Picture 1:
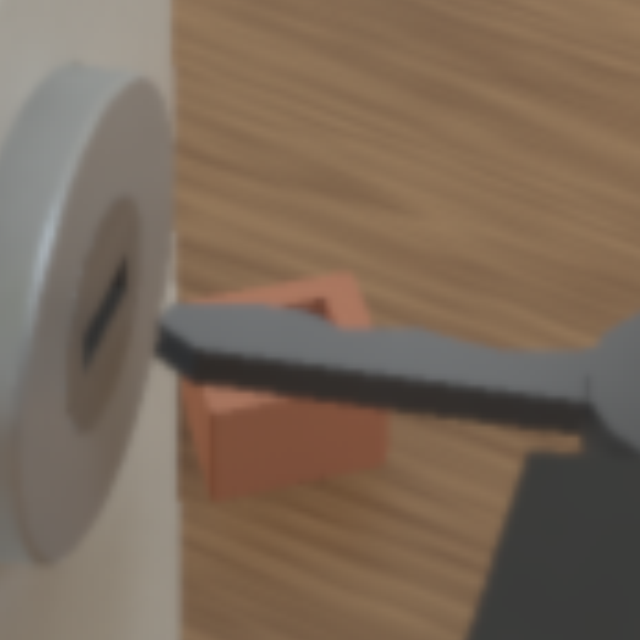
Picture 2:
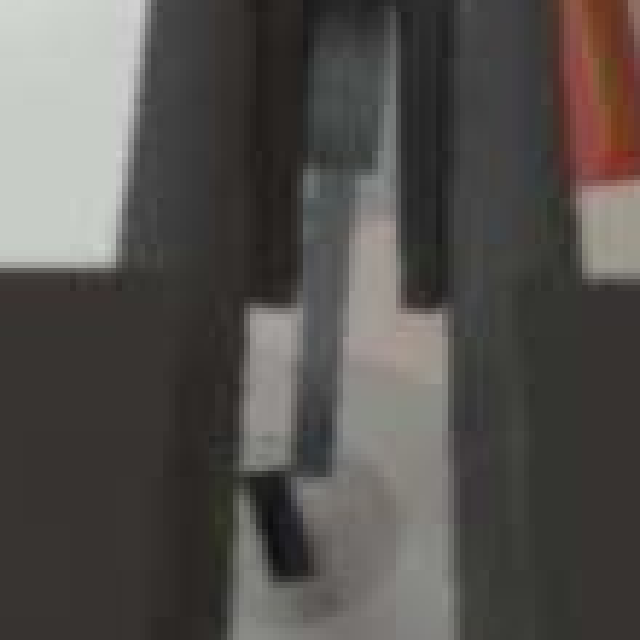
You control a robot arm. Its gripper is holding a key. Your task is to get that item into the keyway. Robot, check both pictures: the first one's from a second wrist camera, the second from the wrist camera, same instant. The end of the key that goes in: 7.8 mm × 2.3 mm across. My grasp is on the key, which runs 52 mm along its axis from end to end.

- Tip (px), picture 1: (161, 330)
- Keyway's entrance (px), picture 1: (104, 313)
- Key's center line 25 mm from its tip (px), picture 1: (578, 387)
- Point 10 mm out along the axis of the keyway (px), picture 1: (274, 329)
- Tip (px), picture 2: (309, 464)
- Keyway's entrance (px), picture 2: (279, 524)
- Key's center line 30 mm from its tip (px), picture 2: (343, 31)
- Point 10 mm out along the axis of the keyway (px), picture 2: (279, 395)
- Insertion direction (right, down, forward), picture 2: [-0.02, 0.83, 0.55]
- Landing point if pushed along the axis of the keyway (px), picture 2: (309, 501)
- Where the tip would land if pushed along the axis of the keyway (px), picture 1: (112, 325)
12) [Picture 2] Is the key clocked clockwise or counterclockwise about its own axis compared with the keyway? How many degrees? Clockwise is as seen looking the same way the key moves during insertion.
Clockwise, 14°
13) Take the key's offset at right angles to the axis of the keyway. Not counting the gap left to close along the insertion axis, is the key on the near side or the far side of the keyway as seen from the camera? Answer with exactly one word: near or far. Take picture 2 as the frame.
far
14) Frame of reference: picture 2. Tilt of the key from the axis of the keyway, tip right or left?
Left
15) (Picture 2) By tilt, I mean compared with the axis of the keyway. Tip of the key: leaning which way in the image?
Left
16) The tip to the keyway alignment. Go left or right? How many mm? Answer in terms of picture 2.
Left, 1.6 mm
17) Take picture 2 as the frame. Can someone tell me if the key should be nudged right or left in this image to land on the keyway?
It should be nudged left.
